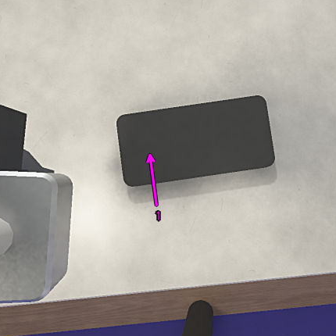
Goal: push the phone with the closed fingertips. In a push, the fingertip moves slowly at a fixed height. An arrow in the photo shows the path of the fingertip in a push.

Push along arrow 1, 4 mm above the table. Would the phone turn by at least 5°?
Yes.

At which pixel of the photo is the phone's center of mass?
[195, 141]

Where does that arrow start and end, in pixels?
From [156, 205] to [149, 155]
